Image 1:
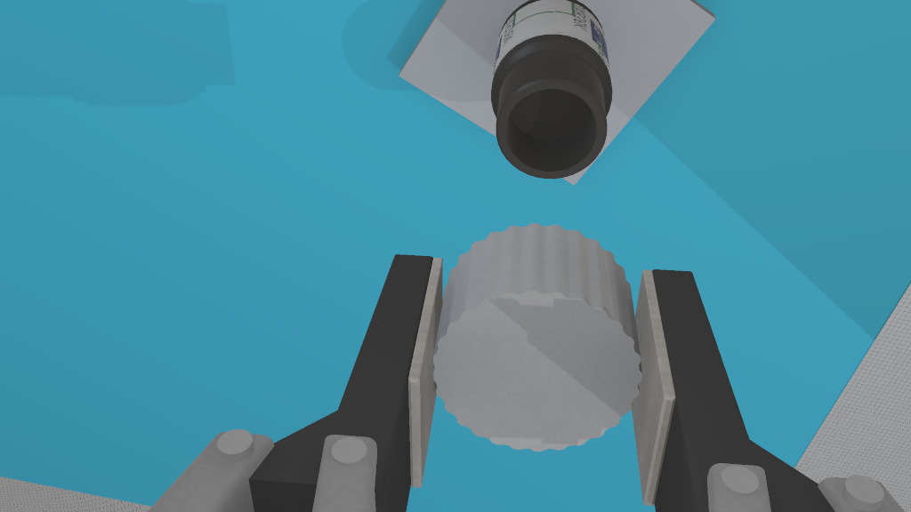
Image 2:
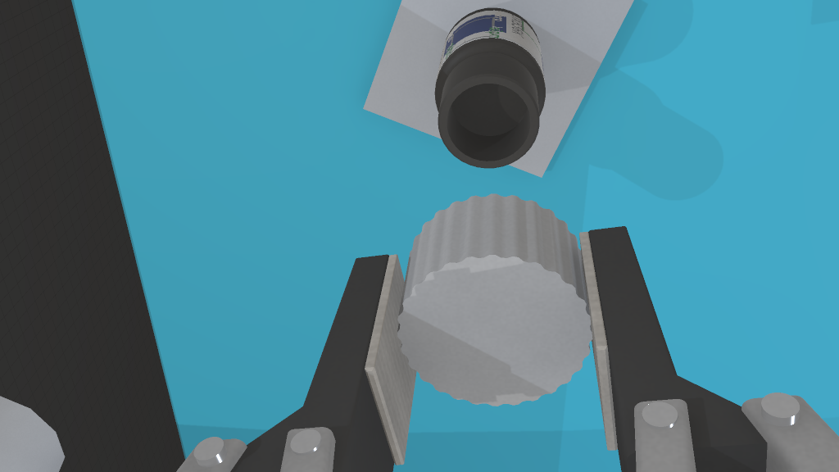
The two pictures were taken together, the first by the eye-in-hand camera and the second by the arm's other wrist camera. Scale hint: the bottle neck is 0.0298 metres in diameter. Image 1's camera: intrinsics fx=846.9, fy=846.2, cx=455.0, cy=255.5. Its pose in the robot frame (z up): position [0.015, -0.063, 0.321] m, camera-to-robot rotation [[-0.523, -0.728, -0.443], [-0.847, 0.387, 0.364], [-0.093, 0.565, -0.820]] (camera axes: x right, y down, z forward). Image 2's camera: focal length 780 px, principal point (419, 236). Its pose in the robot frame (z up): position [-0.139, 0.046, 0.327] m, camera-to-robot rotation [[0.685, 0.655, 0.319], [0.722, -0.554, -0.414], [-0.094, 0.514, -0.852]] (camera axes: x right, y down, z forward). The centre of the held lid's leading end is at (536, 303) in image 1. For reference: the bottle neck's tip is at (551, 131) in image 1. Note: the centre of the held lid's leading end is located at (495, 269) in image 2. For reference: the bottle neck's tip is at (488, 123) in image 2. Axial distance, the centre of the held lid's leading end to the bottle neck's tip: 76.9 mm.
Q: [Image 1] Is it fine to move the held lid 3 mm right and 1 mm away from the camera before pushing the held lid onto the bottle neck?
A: Yes. It's already straight, so go ahead.
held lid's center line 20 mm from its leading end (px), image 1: (535, 371)
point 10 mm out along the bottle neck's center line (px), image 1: (551, 148)
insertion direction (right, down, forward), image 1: [0.09, -0.57, 0.82]
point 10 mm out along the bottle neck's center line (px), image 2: (487, 137)
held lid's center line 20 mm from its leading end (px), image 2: (494, 330)
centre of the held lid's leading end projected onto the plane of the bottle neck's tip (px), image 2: (498, 124)
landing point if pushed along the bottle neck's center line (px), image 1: (541, 128)

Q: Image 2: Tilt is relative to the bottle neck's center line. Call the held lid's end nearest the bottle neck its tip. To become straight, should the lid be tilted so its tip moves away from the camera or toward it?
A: It should be tilted so its tip moves away from the camera.

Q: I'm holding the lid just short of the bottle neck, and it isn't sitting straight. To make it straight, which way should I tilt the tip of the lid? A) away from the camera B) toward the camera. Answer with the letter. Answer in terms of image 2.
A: A

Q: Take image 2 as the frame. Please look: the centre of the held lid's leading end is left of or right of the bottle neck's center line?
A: right

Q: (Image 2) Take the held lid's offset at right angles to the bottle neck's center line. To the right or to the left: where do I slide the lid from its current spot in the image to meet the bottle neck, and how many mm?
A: To the left, 3 mm

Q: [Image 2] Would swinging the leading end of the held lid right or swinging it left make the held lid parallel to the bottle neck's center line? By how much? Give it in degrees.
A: 0°
